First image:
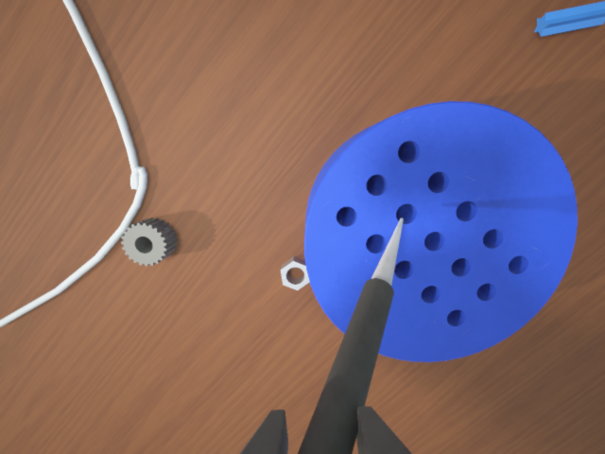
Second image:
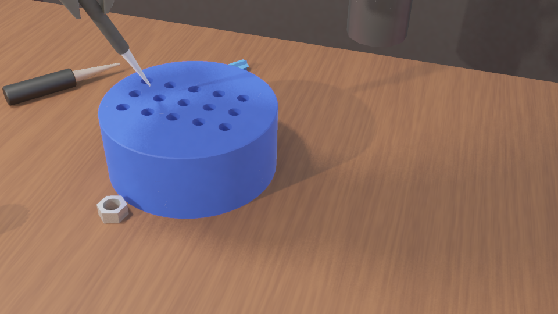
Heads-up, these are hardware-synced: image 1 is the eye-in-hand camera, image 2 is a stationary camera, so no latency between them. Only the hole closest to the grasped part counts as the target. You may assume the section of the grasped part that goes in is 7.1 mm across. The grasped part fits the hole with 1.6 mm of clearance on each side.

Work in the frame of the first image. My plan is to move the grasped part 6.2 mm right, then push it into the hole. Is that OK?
Not yet. Swing the grasped part's rear end 23° right and 17° up in the image, pivoting on its tip. Then make that move, and slide it straight in.
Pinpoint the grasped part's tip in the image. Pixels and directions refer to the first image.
(401, 219)
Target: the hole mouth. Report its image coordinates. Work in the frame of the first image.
(406, 214)
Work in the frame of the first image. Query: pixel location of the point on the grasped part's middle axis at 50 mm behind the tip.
(377, 293)
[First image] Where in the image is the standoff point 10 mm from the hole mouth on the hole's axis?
(413, 218)
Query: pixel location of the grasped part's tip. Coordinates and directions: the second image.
(150, 85)
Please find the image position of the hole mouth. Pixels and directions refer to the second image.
(159, 98)
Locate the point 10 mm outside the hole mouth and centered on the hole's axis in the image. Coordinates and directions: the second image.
(158, 87)
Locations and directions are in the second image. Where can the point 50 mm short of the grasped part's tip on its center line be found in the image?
(121, 47)
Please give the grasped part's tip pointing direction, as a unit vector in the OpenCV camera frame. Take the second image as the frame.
[0.21, 0.43, 0.88]
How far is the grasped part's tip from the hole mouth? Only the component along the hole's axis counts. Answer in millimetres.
12.9 mm
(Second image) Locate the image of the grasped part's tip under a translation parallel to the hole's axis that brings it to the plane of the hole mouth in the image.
(151, 99)
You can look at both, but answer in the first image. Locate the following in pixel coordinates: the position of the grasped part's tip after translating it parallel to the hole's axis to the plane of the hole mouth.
(393, 213)
